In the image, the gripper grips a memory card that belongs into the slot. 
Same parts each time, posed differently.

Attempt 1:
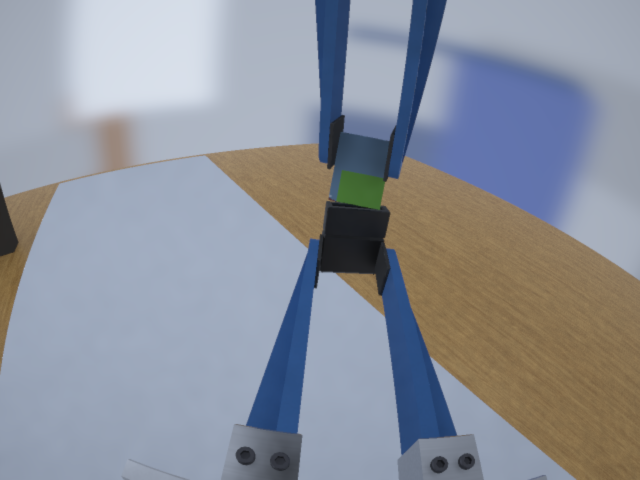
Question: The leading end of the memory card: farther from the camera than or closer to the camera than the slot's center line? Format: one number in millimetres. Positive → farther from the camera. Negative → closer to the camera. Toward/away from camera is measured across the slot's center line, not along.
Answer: -6

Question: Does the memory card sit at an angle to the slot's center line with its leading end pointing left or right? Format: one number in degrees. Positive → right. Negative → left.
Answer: -2

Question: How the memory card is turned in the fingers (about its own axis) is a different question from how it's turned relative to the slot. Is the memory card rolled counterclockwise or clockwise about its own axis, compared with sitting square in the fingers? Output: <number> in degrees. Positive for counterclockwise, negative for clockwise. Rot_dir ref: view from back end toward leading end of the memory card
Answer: 11

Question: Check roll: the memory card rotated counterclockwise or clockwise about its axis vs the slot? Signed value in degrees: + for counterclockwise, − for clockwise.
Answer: -13

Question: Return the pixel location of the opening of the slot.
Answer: (358, 206)

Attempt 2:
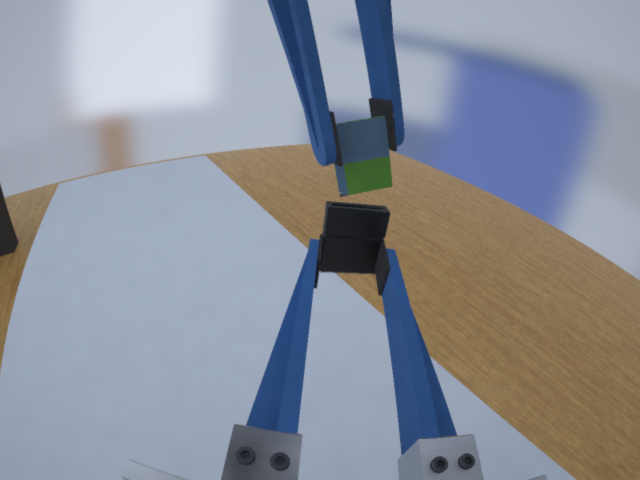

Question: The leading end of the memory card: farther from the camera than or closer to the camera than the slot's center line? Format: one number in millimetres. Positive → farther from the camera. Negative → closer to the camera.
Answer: -7

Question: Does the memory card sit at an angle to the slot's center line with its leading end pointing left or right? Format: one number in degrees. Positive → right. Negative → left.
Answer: 15

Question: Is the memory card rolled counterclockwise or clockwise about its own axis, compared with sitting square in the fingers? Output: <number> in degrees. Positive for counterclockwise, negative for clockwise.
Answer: -15

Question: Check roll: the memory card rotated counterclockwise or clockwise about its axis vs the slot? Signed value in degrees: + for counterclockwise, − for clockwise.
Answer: 1

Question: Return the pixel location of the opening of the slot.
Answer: (358, 206)
